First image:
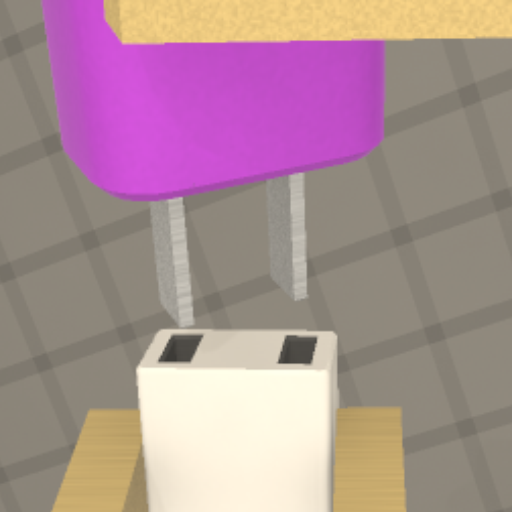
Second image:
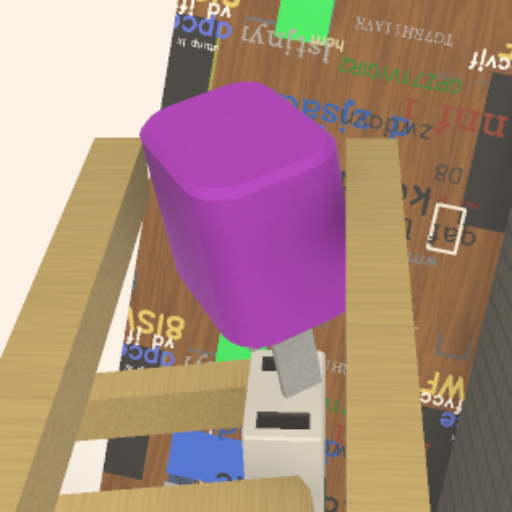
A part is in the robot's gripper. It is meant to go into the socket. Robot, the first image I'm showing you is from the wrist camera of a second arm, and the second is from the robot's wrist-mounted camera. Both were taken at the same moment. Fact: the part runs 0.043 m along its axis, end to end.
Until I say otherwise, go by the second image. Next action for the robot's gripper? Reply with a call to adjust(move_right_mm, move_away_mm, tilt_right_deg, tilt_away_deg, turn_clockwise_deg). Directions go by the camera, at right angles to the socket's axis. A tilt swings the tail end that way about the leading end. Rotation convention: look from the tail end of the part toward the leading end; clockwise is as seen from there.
adjust(0.0, -0.4, 8, 0, 29)

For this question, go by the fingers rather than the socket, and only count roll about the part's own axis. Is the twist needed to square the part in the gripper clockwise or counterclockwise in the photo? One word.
clockwise

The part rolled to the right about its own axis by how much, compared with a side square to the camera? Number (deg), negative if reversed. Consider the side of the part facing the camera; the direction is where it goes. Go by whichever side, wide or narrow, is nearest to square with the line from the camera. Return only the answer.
+17.9
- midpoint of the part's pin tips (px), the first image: (233, 303)
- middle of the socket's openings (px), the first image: (239, 348)
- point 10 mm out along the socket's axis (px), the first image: (235, 258)
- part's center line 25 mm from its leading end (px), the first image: (217, 63)
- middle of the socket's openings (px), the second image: (285, 391)
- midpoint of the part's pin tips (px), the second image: (284, 365)
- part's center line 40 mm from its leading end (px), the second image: (235, 148)
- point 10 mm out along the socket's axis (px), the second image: (283, 343)
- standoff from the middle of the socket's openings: 5.1 mm
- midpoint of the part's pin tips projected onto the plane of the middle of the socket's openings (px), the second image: (285, 389)
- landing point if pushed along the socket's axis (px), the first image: (236, 348)
